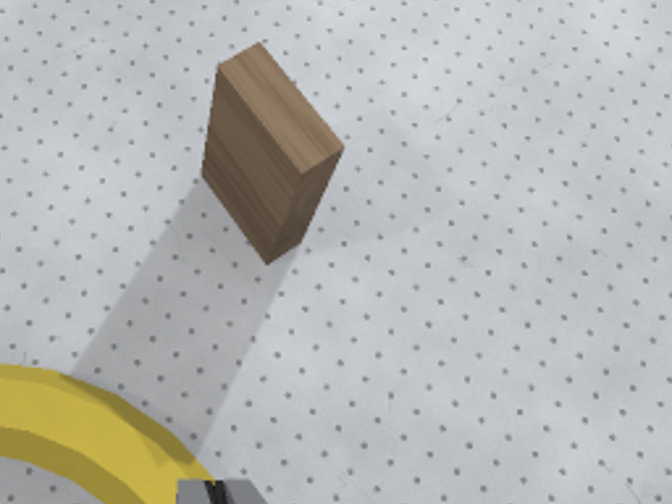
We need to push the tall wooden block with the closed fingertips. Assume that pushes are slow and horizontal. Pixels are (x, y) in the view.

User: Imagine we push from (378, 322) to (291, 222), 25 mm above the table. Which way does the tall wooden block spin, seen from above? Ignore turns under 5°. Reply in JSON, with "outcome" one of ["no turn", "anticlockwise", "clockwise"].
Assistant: {"outcome": "no turn"}
